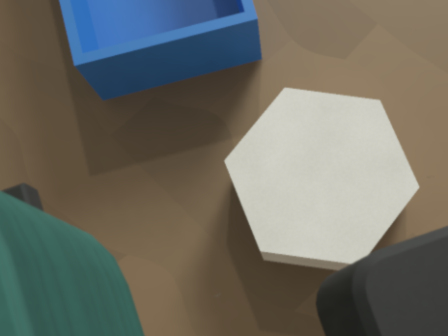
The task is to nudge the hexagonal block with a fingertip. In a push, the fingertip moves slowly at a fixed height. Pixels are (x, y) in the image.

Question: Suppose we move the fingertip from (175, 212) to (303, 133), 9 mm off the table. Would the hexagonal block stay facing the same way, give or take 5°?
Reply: No.

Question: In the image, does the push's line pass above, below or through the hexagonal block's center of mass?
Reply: Above it

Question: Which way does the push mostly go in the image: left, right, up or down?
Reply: right
